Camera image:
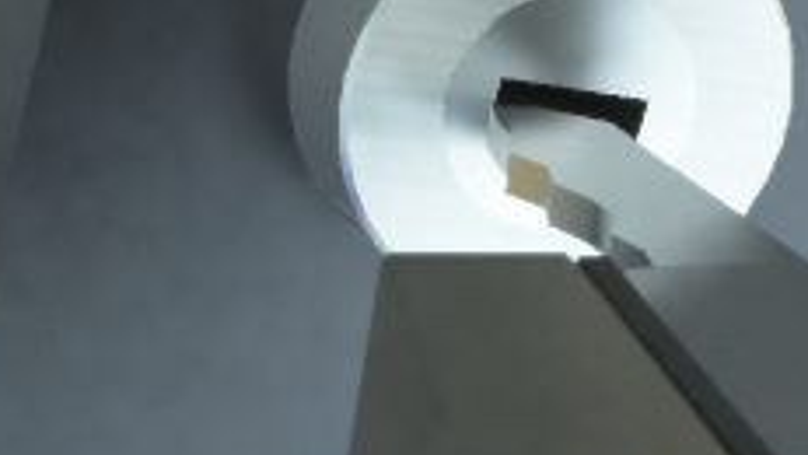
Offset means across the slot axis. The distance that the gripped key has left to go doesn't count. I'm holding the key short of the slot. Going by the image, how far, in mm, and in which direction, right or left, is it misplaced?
3 mm, left

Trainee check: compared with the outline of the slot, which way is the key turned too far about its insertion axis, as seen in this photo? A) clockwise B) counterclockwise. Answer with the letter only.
B

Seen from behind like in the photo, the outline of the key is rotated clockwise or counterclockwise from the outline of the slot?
counterclockwise

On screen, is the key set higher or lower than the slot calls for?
lower

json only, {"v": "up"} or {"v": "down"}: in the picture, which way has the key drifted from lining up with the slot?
{"v": "down"}
